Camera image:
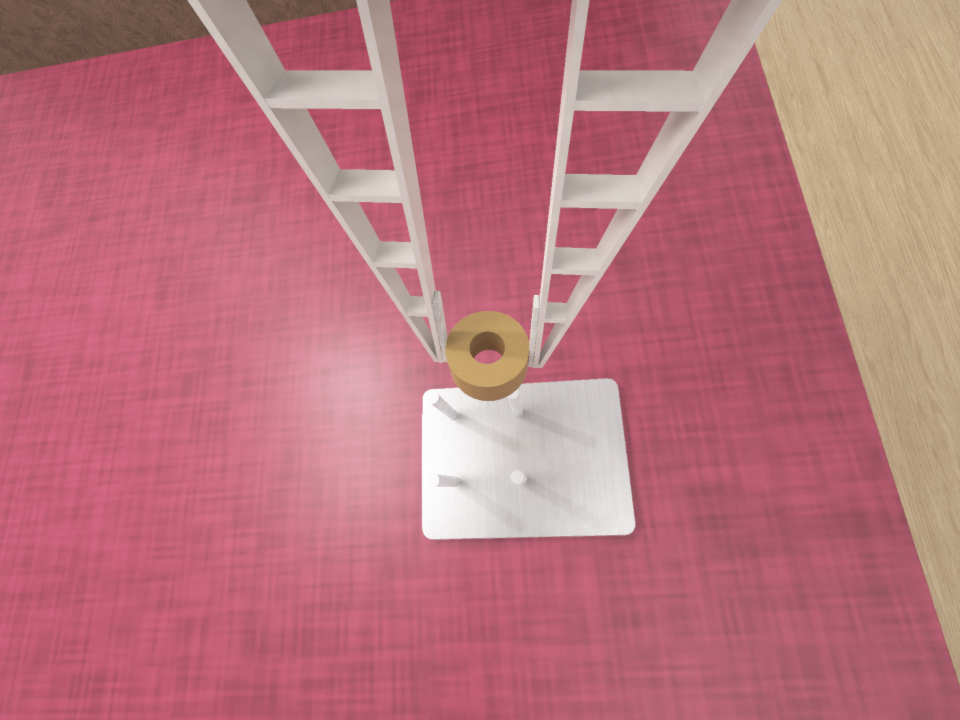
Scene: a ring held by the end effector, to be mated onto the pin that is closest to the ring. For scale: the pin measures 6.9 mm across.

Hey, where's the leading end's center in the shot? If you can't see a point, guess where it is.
(488,364)
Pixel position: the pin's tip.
(512,392)
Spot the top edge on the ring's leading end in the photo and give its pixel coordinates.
(488,330)
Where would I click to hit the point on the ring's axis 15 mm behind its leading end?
(487,348)
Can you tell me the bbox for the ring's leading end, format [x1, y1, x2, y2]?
[450, 330, 527, 401]
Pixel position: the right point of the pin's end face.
(518,392)
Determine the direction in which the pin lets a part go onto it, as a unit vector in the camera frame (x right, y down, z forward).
[0.13, 0.27, 0.95]
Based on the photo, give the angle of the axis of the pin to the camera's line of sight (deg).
12°
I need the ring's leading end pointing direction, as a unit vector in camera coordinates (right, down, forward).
[0.06, 0.40, 0.91]
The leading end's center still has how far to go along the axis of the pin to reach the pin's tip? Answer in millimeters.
Hard to tell from nearly end-on: probably 60 to 86 mm. A side view would settle it.
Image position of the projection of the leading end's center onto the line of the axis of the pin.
(501,352)
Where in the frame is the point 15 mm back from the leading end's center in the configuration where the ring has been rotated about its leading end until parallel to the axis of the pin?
(484,353)
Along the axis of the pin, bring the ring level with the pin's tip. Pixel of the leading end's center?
(503,400)
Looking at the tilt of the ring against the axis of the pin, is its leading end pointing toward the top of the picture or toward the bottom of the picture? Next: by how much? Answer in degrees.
Down, 8°
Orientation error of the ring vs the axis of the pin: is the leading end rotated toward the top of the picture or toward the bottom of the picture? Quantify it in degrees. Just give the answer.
Down, 8°
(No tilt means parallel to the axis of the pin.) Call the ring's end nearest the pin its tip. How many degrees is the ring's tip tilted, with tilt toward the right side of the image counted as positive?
-4°
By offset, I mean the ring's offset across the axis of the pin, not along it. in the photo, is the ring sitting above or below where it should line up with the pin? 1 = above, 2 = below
2
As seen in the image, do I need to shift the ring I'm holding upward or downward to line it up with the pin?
upward
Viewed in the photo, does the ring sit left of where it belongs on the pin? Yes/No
Yes
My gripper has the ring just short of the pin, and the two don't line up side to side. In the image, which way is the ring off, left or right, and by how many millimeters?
Left, 4.9 mm
